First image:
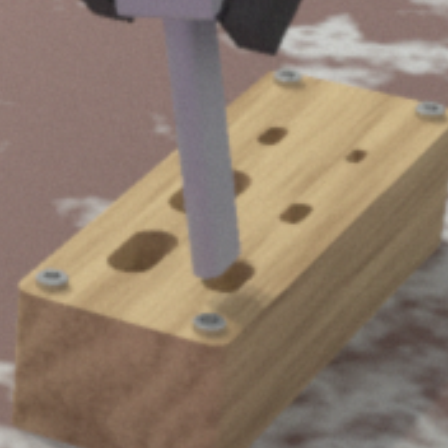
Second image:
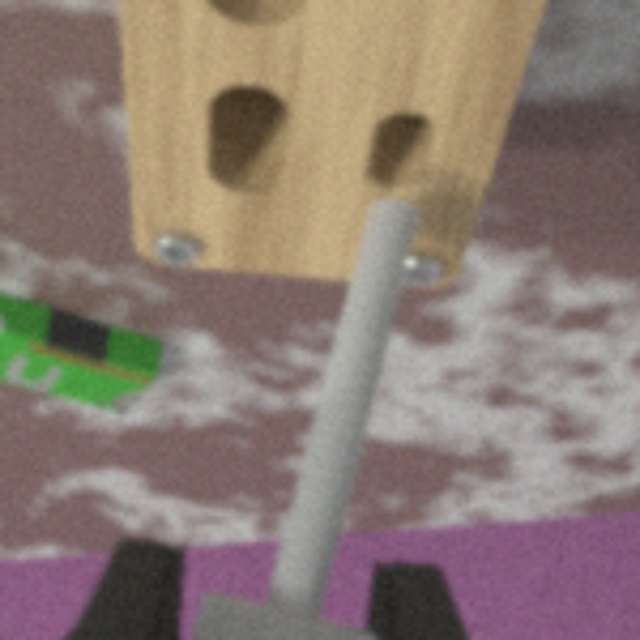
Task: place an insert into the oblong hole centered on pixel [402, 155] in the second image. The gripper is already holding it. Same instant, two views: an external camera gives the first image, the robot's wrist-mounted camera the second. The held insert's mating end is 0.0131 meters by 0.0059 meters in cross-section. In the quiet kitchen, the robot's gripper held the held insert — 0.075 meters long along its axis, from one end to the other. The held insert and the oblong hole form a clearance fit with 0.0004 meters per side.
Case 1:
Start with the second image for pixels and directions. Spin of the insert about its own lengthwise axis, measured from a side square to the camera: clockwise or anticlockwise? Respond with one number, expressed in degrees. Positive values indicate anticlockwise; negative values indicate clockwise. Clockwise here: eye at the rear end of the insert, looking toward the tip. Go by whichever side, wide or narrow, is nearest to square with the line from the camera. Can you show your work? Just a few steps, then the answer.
Across its tip, its midline runs from (367, 225) to (414, 236)
Square to the camera, that would run from (367, 225) to (414, 237)
So it's rolled about 1° anticlockwise
So: 1
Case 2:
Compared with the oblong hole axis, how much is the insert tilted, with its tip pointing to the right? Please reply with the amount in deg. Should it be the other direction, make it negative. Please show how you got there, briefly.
Tip at (390, 231)
30 mm back along its center line: (333, 453)
If it were straight, that would be at (380, 454)
The difference has a component of 47.6 px to the left
At about 8.89 px/mm, that's 47.6 / 8.89 = 5.4 mm
Its rear end leans asin(5.4 / 30) = 10° that way, so its tip points to the right
So: 10
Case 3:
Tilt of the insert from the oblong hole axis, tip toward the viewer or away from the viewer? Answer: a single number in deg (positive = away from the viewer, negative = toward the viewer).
-2
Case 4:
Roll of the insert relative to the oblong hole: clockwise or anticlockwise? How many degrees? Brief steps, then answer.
Across its tip, its midline runs from (367, 225) to (414, 236)
Matched to the oblong hole, that would run from (367, 225) to (414, 236)
So it's rolled about 0°
So: 0 degrees
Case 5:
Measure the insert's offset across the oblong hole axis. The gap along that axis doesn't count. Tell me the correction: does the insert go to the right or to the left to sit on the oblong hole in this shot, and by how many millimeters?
To the right, 0.9 millimeters
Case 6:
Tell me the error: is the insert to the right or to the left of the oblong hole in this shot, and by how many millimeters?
To the left, 0.9 millimeters
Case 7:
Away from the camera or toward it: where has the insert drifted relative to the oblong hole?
Away from it
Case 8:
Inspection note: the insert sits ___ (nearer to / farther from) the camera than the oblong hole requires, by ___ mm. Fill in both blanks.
Farther from, 6.8 mm
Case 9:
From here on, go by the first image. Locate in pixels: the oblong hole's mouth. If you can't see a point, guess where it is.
(230, 274)
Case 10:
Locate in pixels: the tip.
(217, 262)
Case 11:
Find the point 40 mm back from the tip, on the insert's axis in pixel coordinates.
(194, 62)
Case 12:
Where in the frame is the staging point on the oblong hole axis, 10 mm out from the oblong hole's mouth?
(235, 227)
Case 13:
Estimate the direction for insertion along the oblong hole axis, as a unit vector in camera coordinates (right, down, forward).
[0.01, 0.85, 0.53]
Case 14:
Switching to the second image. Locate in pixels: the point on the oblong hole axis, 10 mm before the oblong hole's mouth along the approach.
(399, 227)
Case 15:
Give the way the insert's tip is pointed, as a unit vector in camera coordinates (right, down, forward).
[0.25, -0.92, 0.32]
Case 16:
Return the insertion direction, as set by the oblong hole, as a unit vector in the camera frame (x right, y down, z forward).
[0.07, -0.92, 0.38]
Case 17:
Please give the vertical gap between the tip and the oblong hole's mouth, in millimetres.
5.7 mm
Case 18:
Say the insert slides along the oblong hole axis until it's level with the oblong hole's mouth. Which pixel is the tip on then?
(392, 192)
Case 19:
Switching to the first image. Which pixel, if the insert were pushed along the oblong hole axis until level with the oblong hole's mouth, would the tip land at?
(214, 289)
